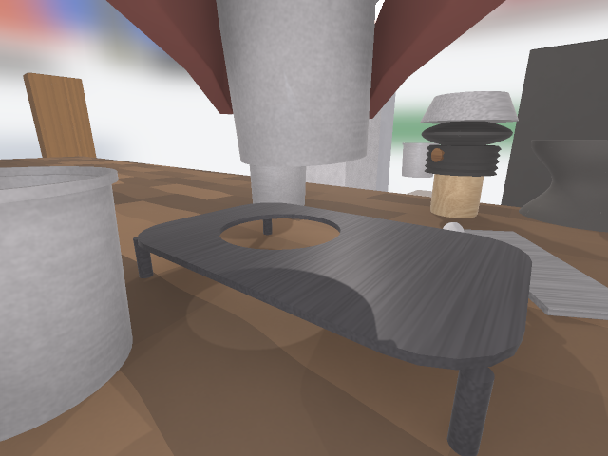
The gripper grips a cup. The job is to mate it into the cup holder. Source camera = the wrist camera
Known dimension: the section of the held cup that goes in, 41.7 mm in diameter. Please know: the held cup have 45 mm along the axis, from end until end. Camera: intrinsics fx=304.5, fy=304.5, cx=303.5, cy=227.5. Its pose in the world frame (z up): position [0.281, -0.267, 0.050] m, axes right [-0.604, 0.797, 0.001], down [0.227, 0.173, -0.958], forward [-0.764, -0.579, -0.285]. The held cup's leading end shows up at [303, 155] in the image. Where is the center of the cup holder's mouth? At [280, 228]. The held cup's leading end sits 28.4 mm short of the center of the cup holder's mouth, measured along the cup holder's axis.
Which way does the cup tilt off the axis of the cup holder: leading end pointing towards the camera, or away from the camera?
away

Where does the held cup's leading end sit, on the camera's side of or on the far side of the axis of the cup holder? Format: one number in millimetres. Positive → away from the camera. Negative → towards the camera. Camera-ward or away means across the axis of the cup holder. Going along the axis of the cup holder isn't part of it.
-10.0

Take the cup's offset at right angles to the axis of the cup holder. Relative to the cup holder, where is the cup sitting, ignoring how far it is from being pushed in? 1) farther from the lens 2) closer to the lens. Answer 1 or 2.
2

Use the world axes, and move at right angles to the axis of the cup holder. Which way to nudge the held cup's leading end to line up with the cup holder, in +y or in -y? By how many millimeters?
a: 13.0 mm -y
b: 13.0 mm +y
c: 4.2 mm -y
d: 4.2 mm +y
a

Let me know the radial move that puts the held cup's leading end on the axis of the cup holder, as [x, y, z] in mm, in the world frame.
[-2.2, -13.0, 0.0]

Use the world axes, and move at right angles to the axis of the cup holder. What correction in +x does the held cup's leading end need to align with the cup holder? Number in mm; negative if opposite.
-2.2

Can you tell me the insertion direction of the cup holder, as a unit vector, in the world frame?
[0.00, 0.00, -1.00]

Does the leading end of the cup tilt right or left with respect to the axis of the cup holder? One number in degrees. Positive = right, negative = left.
+3

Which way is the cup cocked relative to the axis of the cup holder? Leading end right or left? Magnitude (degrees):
3° right

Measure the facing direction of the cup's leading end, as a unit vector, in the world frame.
[-0.09, -0.01, -1.00]
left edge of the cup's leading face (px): [241, 159]
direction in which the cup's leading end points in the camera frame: [0.05, 0.93, 0.36]
